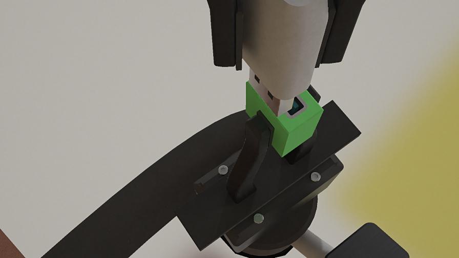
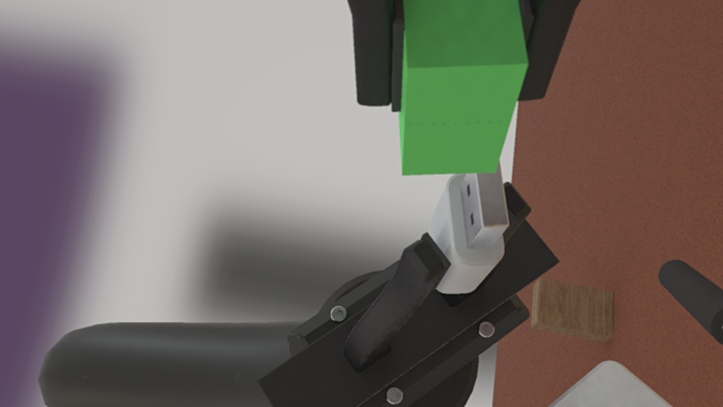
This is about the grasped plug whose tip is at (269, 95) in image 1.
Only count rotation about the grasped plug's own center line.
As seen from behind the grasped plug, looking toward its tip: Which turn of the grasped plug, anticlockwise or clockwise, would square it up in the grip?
Clockwise
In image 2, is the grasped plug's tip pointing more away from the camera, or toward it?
Toward
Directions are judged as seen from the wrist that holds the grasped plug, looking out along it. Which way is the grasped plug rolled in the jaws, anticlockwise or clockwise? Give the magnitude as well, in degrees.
31 deg anticlockwise
